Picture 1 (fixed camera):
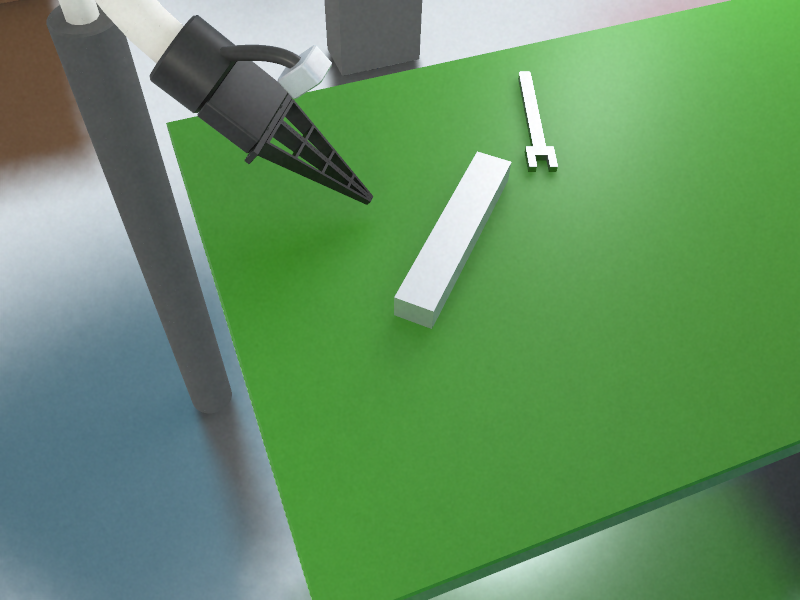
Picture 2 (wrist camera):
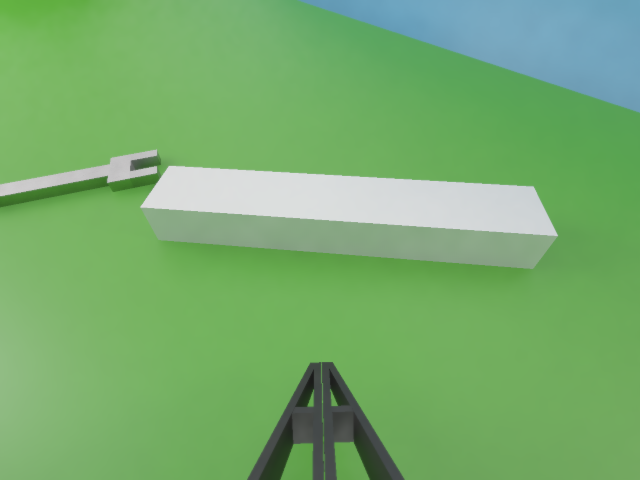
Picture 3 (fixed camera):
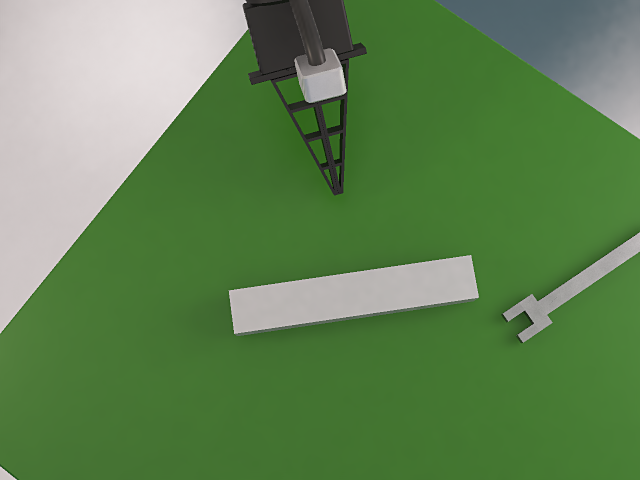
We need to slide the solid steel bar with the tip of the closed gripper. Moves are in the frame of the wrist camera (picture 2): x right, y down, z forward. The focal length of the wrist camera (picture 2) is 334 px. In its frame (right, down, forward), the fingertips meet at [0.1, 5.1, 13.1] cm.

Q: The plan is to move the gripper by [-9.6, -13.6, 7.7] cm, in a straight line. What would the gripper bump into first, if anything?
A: Nothing
